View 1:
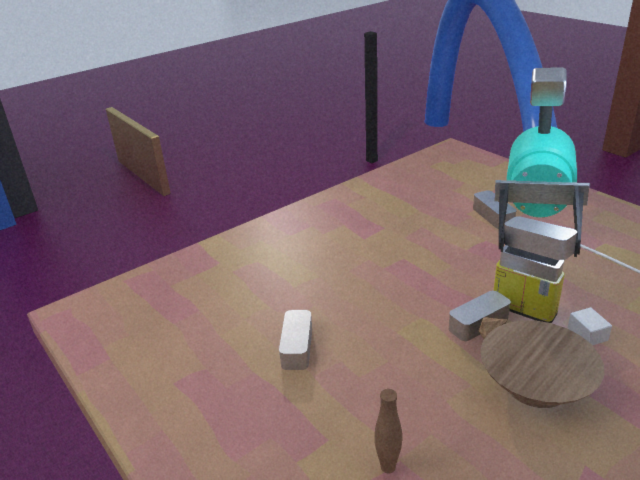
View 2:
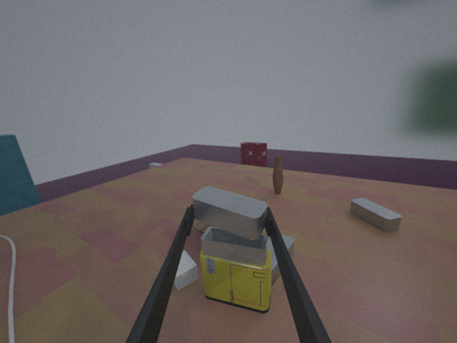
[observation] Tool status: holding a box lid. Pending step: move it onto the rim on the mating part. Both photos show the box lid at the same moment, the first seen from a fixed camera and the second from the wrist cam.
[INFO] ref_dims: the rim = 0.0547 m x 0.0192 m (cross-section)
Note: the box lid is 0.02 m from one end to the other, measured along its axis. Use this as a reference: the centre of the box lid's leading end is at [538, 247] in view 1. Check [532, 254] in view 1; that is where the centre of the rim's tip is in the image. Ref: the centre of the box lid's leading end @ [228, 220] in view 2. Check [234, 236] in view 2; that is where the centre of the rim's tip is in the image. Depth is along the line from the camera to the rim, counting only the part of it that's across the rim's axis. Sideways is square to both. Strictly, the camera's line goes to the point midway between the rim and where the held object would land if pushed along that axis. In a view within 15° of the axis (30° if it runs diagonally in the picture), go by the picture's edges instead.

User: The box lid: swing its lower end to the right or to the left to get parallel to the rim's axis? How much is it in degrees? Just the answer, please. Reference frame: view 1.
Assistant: 5° left
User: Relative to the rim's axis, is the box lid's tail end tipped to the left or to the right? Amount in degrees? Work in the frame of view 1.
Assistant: 5° left
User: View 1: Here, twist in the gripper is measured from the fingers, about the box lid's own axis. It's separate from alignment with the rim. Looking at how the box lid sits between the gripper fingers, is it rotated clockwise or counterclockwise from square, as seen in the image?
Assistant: Clockwise
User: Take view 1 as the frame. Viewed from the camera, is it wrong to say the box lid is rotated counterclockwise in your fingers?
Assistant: Yes
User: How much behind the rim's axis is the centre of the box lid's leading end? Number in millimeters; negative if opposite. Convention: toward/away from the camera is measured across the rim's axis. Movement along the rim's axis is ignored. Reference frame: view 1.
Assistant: -6.0
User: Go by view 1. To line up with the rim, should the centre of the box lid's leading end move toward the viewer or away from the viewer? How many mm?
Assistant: 6.0 mm away
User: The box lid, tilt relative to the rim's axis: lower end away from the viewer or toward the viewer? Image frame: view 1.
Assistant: toward
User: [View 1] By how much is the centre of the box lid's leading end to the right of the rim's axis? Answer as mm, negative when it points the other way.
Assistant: +4.3
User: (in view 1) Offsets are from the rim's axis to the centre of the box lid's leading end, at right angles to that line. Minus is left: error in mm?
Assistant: 4.3 mm
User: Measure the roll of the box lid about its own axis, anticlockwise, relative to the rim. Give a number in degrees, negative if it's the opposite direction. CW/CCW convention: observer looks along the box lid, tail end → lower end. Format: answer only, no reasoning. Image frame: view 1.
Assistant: -10
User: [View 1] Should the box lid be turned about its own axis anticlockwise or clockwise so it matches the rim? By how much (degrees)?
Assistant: 10° anticlockwise
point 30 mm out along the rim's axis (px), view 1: [536, 227]
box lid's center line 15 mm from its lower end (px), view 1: [539, 232]
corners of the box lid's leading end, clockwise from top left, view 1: [501, 244], [515, 234], [577, 251], [563, 262]
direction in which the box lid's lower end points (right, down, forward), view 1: [0.09, 0.90, 0.42]
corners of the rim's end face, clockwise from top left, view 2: [208, 226], [268, 234], [264, 249], [199, 239]
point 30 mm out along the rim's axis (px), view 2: [231, 204]
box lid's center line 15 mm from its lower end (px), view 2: [228, 205]
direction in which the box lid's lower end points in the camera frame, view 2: [-0.01, 0.91, 0.41]
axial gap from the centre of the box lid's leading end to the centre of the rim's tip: 12.3 mm
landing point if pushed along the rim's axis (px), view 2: [229, 232]
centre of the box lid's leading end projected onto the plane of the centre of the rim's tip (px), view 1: [536, 259]
